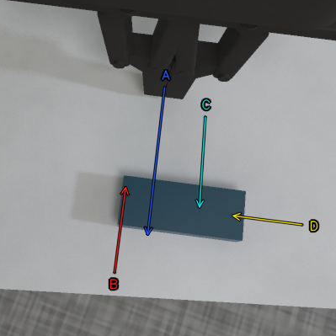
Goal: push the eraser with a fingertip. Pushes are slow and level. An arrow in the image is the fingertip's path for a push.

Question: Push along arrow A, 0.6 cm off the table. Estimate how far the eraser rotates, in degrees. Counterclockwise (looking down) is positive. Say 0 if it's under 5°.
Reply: 46
